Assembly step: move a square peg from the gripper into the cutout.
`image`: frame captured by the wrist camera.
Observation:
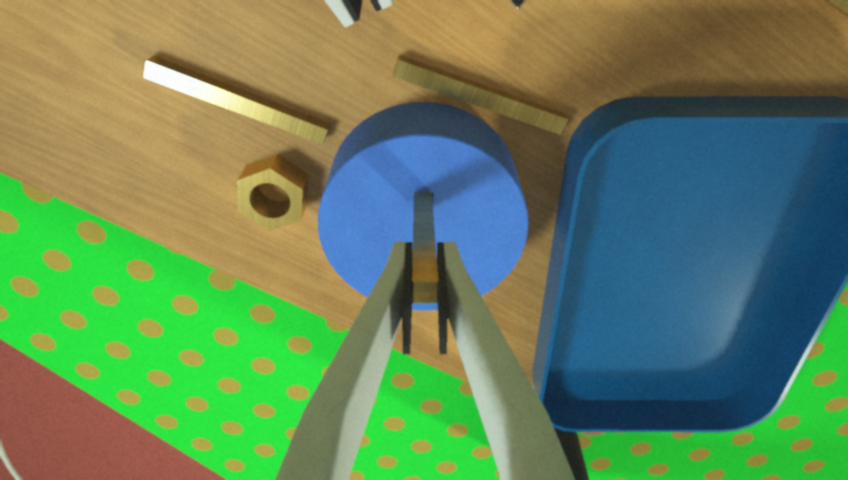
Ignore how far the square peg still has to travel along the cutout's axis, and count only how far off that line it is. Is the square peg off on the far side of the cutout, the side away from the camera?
No
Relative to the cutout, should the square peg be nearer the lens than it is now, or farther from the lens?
Farther
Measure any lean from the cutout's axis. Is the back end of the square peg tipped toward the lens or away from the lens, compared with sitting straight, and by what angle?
Toward the lens, 11°
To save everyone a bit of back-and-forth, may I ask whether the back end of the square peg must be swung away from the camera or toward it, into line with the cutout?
Away
